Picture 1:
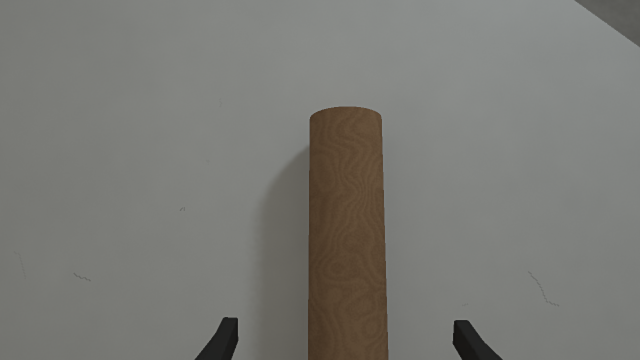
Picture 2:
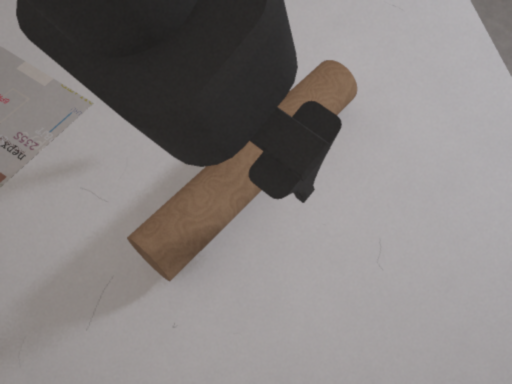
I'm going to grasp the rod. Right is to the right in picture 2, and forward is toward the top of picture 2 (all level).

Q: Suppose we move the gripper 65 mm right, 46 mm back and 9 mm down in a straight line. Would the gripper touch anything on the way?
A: Yes.
